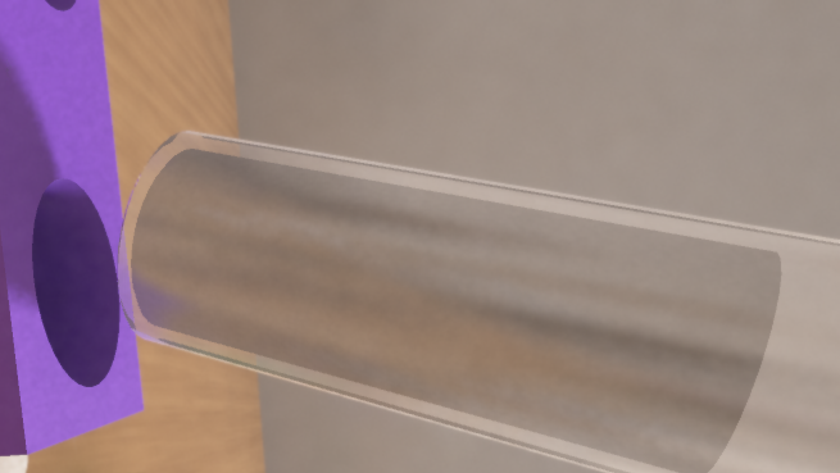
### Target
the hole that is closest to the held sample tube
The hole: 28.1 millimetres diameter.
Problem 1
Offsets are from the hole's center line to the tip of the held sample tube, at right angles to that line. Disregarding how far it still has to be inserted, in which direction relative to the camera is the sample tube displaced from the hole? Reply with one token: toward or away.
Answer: away

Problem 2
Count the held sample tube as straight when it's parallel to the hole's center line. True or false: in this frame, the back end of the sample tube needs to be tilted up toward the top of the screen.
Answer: True

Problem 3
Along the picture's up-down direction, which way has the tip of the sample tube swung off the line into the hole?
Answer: Upward

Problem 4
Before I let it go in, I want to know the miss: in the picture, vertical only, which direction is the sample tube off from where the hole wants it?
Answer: Up

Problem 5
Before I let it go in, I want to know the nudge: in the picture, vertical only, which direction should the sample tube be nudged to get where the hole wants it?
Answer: Down

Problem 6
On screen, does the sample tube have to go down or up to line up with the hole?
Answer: Down

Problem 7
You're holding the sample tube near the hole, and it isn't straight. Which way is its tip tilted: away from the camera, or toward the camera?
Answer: away
